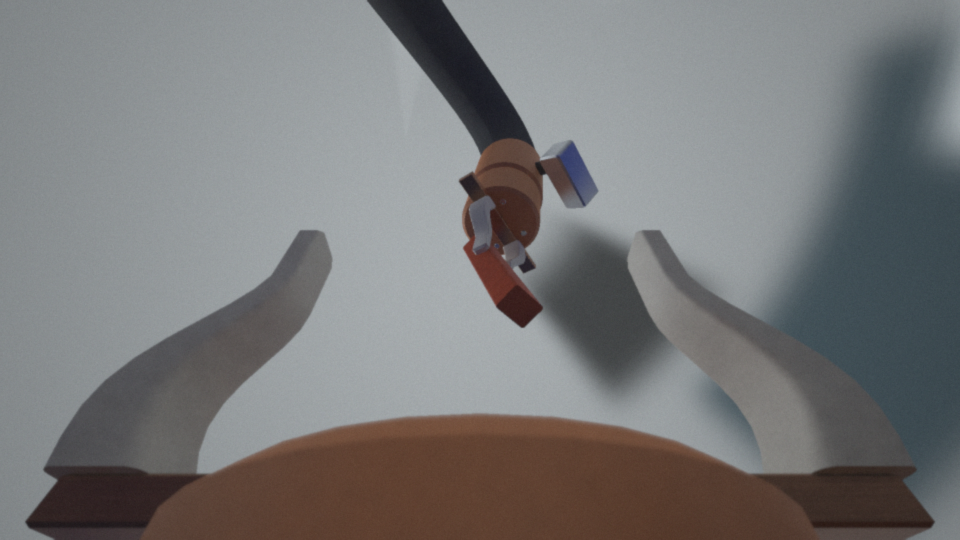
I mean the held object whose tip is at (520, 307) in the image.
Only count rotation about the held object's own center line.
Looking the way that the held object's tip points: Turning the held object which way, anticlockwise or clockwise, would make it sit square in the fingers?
Anticlockwise
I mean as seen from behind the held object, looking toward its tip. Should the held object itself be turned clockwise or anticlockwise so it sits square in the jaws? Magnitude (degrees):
10.9 degrees anticlockwise
